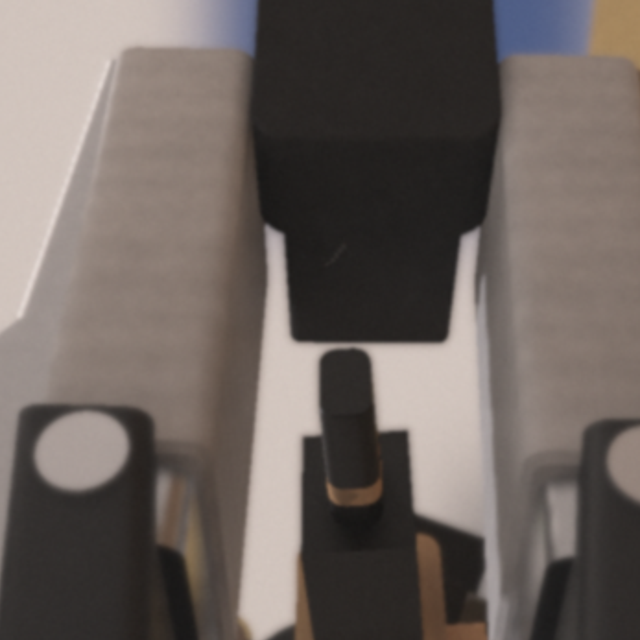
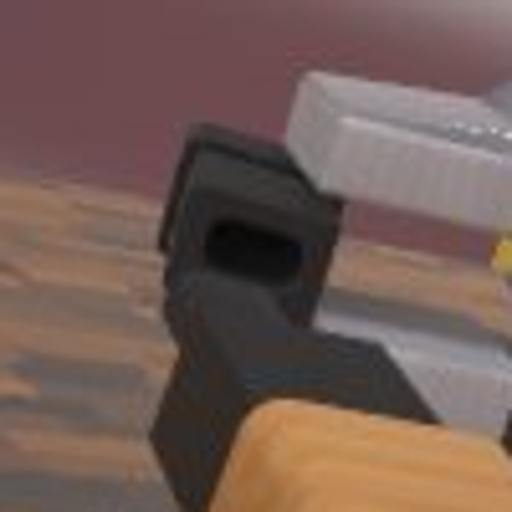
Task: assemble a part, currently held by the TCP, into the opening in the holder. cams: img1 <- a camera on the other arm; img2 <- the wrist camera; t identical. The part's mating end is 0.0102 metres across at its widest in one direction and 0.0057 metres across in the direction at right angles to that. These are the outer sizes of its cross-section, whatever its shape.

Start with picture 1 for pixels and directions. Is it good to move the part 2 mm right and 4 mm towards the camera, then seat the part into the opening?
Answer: Not yet. Swing the part's back end 5 degrees left and 17 degrees away from the camera, pivoting on its tip. Then make that move, and slide it straight in.
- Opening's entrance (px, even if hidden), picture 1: (369, 254)
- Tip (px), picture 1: (344, 380)
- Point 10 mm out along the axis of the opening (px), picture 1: (367, 314)
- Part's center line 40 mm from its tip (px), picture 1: (370, 612)
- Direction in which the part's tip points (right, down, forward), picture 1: [-0.08, -0.78, -0.62]
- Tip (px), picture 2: (215, 305)
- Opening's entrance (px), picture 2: (252, 256)
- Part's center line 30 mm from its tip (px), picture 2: (311, 465)
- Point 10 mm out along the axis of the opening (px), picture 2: (252, 279)
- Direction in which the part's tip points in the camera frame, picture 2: [-0.35, -0.37, 0.86]
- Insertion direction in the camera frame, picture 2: [-0.10, -0.23, 0.97]
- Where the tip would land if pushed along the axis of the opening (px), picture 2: (220, 228)
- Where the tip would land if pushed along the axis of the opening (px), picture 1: (344, 212)
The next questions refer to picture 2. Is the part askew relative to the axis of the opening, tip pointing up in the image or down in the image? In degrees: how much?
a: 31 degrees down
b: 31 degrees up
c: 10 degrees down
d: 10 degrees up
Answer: d
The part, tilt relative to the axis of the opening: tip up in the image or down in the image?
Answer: Up
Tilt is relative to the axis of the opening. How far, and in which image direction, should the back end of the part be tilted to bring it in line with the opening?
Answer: 15° to the left
